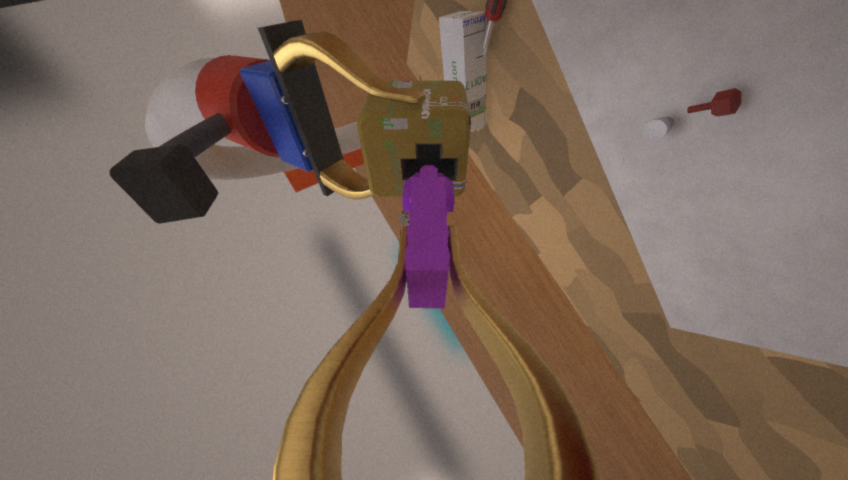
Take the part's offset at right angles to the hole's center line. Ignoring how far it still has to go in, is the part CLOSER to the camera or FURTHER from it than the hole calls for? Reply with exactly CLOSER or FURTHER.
FURTHER
